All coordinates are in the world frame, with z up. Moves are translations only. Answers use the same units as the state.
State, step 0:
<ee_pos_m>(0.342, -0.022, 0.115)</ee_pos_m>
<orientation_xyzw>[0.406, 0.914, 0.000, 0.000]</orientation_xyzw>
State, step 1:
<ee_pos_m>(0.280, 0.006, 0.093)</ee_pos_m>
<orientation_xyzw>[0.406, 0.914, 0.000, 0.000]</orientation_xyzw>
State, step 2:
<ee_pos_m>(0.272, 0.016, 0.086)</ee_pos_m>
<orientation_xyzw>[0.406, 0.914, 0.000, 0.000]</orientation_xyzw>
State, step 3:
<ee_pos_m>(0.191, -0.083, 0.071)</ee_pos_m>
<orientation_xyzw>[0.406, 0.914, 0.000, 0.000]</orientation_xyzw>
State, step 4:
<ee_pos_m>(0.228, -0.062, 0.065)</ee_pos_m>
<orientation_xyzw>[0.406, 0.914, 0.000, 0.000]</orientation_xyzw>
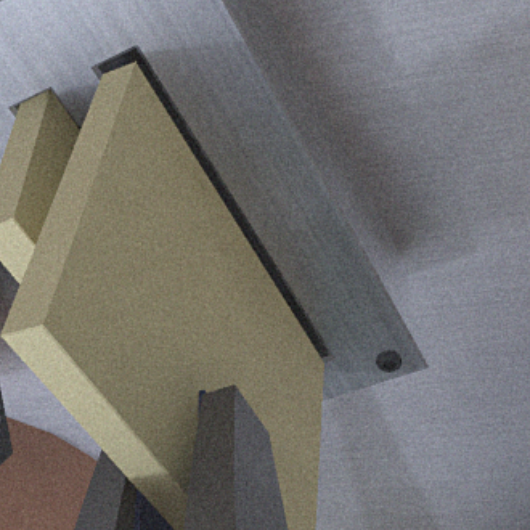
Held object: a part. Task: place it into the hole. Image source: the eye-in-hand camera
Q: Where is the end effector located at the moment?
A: (0.228, -0.062, 0.065)
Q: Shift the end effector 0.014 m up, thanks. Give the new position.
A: (0.228, -0.062, 0.079)
